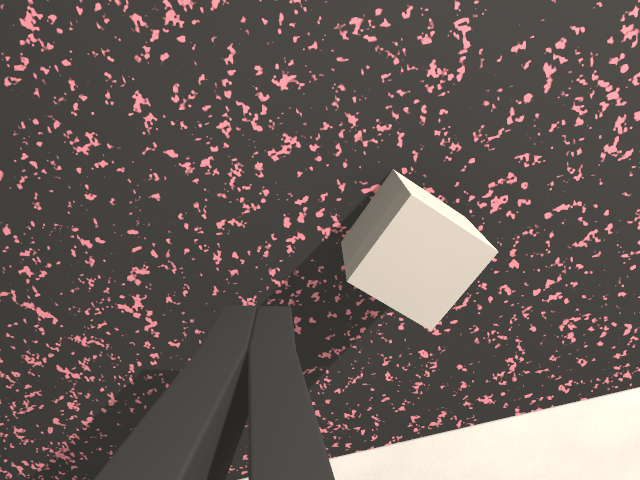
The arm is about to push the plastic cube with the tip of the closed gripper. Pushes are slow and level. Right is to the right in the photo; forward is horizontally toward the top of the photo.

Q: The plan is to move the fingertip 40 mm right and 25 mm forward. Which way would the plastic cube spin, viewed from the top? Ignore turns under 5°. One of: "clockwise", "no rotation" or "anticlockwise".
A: clockwise

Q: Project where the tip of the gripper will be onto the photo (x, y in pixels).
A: (403, 255)

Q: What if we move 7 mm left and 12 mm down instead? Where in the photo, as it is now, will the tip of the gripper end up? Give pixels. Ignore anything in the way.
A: (240, 315)
